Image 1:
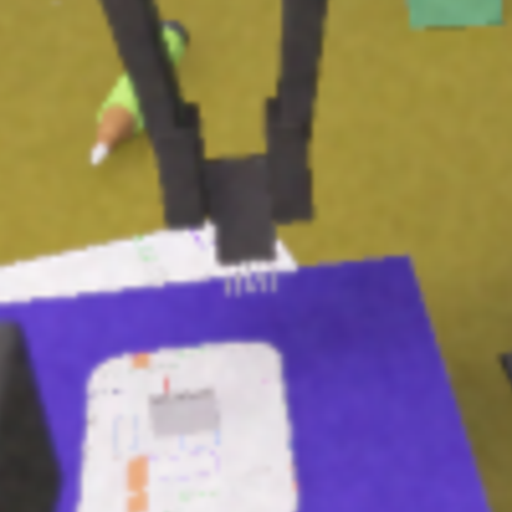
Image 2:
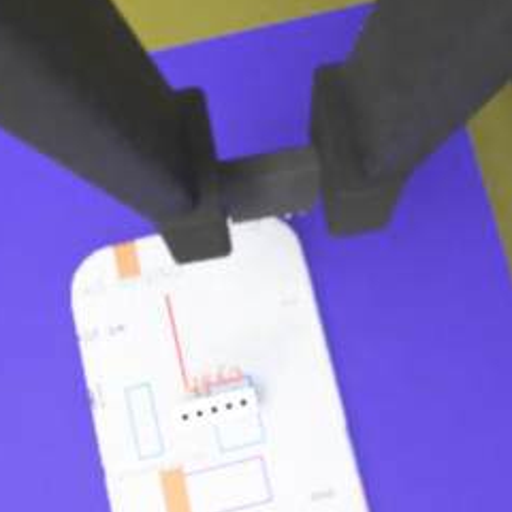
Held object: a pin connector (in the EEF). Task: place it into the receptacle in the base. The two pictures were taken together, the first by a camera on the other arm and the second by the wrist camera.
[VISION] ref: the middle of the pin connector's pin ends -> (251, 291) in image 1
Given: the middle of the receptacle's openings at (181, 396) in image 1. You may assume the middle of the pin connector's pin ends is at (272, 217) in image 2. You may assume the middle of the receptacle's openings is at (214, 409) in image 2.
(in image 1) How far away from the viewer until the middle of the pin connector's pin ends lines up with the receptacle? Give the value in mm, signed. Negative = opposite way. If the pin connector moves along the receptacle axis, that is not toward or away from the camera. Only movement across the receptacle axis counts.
-28
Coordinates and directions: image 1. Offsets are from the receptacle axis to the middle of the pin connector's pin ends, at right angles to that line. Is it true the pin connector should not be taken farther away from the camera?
Yes
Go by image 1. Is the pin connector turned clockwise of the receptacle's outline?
Yes.
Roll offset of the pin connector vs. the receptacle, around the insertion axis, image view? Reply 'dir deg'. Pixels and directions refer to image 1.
cw 3
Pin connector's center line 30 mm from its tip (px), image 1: (236, 170)
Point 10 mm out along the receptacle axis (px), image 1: (174, 356)
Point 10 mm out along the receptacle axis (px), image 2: (209, 408)
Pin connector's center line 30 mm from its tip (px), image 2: (270, 169)
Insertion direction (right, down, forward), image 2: [0.01, 0.23, 0.97]
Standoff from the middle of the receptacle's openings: 7 mm
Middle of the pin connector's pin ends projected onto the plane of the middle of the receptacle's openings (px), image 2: (272, 227)
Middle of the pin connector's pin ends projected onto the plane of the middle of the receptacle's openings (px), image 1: (254, 319)
